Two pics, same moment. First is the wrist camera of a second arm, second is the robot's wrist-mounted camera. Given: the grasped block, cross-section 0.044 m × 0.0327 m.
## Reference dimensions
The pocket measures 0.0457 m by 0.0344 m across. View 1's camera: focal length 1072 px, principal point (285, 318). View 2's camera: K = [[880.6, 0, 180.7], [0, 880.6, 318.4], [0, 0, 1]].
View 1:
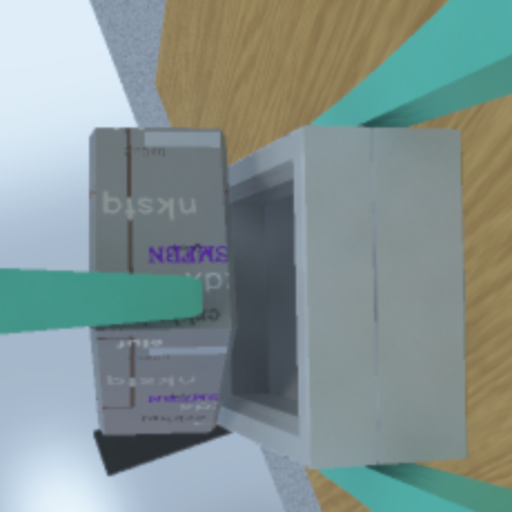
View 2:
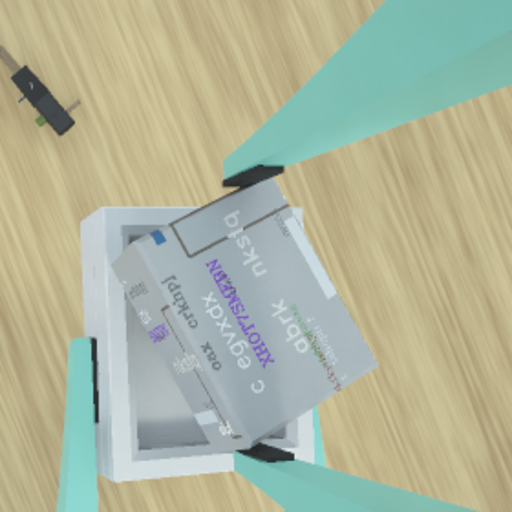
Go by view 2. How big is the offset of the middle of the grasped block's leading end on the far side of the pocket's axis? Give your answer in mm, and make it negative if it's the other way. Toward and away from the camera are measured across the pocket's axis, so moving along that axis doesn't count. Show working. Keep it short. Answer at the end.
View 2: leading end at (224, 323), pocket at (212, 339)
View 1: leading end at (220, 291), pocket at (250, 299)
Let g be the gap along the axis, d the offset away from view 2's camera, and s the offset downward in view 2
s ≈ -3.2 mm
In view 2 it looks 2.7 mm out along the axis: 0.34 g + 0.94 d + 0.02 s = 2.7
In view 1 it looks 4.8 mm out along the axis: 0.97 g + 0.01 d - 0.25 s = 4.8
Solving: g = 4.1 mm, d = 1.5 mm
Final answer: 1.5
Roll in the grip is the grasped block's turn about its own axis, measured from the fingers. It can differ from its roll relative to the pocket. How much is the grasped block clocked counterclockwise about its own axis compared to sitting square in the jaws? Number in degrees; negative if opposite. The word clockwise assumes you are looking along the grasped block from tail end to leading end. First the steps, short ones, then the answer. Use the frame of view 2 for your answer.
Across its leading end, its midline runs from (176, 236) to (273, 409)
Square in the fingers, that would run from (215, 227) to (234, 422)
So it's rolled about 25° counterclockwise
Final answer: 25
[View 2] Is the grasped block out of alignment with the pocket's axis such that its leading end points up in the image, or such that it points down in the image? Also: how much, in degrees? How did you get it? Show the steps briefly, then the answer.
Leading end at (224, 323)
20 mm back along its center line: (261, 304)
If it were straight, that would be at (262, 319)
The difference has a component of 14.7 px up in the image
At about 5.23 px/mm, that's 14.7 / 5.23 = 2.8 mm
Its tail end leans asin(2.8 / 20) = 8° that way, so its leading end points down in the image
Final answer: Down, 8°
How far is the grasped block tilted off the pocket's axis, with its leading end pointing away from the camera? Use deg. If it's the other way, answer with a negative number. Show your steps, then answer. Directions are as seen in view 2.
Leading end at (224, 323)
20 mm back along its center line: (261, 304)
If it were straight, that would be at (262, 319)
The difference has a component of 1.3 px away from the camera
At about 4.82 px/mm, that's 1.3 / 4.82 = 0.3 mm
Its tail end leans asin(0.3 / 20) = 1° that way, so its leading end points toward the camera
Final answer: -1
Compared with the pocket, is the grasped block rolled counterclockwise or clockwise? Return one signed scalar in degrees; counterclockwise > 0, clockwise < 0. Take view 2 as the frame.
26
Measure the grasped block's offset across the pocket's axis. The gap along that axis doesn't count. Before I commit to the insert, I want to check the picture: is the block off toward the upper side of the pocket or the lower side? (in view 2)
It's off toward the upper side in the picture.
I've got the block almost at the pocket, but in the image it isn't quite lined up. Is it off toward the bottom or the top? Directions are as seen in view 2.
top
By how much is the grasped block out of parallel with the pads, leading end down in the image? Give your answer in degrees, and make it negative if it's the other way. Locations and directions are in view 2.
10
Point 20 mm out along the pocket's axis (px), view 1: (126, 301)
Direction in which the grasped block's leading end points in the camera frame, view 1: [0.99, -0.02, 0.15]
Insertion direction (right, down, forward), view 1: [0.96, -0.03, 0.28]
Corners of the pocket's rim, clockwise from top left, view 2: (131, 234), (280, 233), (290, 438), (140, 451)
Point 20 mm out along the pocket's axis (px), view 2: (248, 337)
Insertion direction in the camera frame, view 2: [-0.31, 0.04, 0.95]
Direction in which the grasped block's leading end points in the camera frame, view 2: [-0.31, 0.18, 0.93]
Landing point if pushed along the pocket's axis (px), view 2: (217, 323)
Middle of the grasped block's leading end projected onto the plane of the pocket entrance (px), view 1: (245, 290)
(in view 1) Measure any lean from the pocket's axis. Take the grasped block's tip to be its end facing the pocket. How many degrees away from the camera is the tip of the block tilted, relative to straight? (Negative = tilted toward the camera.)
-8°
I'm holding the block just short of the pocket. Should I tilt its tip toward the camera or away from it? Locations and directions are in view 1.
Away from the camera.
